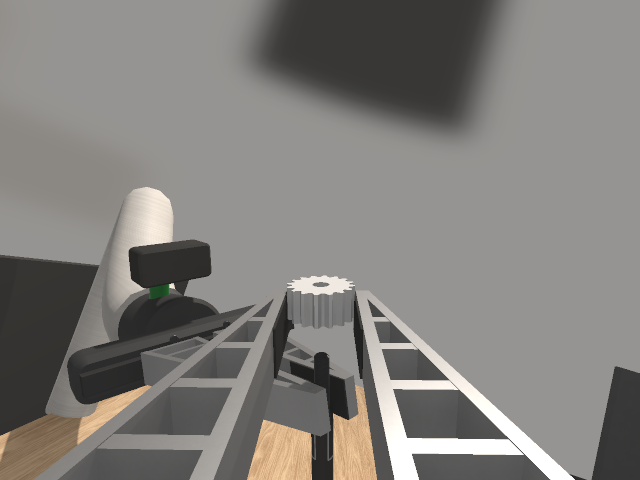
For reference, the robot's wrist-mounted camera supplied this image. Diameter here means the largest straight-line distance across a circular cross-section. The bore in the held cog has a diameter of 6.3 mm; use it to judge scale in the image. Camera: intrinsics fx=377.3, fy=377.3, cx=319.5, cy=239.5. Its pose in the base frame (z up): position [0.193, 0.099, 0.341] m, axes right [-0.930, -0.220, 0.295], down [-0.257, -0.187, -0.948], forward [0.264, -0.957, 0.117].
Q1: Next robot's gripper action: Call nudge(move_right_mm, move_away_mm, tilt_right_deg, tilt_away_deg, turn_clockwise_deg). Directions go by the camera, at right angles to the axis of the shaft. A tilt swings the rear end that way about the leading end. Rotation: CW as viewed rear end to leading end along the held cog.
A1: nudge(0.1, 0.0, 0, 0, 0)
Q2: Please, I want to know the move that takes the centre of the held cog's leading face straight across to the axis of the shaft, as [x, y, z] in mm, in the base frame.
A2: [-0.1, 0.0, 0.0]
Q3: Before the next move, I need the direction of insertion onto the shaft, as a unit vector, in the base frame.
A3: [-0.21, -0.35, -0.91]
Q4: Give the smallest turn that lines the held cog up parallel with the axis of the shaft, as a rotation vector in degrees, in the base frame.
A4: [0, 0, 0]
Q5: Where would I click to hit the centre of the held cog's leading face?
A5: (321, 315)
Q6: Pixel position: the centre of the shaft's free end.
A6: (321, 354)
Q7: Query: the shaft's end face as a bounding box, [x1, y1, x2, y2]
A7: [315, 351, 327, 357]
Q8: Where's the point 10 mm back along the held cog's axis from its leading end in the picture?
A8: (320, 289)
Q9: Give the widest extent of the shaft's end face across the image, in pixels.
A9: 12 px
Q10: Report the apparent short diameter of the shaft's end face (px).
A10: 5 px
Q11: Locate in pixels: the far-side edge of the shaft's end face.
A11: (321, 351)
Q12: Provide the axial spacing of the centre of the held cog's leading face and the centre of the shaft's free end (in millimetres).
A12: 16 mm
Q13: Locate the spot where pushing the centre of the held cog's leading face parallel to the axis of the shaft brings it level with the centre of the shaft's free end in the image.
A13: (321, 354)
